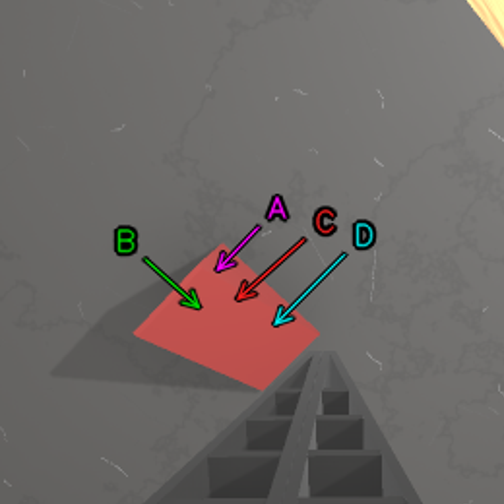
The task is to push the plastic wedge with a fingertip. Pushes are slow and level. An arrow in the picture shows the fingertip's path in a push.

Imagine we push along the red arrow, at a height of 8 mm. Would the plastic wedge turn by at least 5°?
No
